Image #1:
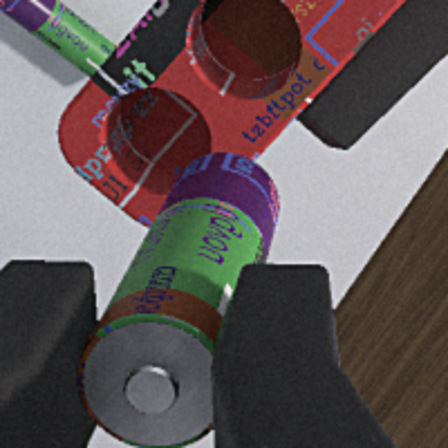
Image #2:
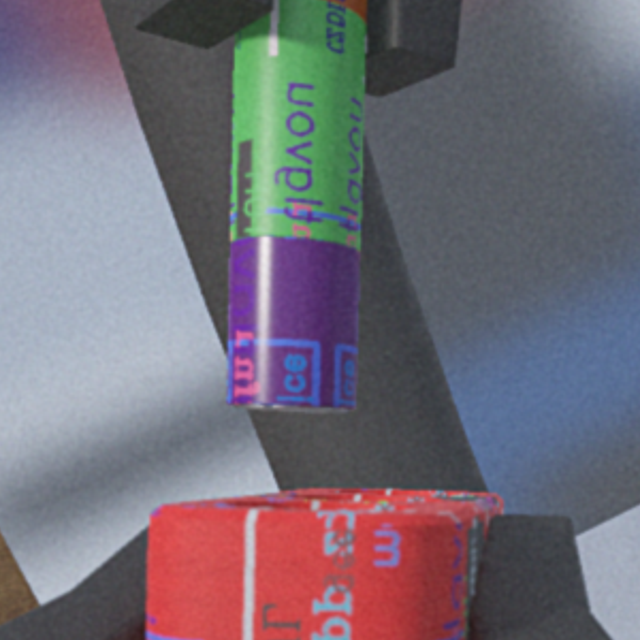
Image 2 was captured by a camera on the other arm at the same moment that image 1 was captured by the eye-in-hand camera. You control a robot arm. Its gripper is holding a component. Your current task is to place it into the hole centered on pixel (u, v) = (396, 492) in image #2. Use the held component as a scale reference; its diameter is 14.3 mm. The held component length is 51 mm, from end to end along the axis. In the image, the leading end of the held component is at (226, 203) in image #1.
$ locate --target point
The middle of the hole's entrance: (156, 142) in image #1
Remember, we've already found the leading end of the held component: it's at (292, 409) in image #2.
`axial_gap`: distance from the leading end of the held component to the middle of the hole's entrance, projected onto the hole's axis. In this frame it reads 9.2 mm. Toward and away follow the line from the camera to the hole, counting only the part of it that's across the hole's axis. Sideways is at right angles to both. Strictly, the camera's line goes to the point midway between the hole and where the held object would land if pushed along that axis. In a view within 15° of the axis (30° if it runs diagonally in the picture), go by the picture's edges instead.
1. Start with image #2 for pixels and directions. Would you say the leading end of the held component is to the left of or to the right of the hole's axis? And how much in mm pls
12 mm left

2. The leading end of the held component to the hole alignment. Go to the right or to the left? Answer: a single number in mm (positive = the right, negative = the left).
12

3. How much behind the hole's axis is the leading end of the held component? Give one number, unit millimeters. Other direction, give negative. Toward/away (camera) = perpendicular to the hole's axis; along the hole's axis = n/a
-1

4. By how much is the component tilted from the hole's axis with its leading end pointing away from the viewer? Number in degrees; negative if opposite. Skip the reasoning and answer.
0
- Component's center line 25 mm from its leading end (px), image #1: (196, 278)
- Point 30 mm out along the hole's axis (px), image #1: (105, 217)
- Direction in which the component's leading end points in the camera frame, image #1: [0.01, -0.35, 0.94]
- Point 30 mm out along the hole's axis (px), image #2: (403, 234)
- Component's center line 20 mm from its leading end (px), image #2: (296, 233)
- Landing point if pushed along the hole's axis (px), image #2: (290, 490)
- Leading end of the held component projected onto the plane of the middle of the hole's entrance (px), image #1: (234, 181)

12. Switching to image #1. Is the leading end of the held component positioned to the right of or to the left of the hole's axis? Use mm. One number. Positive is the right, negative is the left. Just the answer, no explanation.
12
